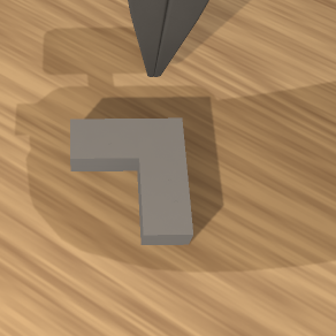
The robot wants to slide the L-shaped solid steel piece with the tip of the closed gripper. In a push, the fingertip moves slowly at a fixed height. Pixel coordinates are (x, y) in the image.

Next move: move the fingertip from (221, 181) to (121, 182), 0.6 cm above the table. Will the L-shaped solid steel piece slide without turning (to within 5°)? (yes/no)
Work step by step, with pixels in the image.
In the image, it goes mostly left.
The center of mass is at (141, 167).
The push's line passes below the center of mass.
Pushing left, below the center of mass, turns it clockwise.
Answer: no
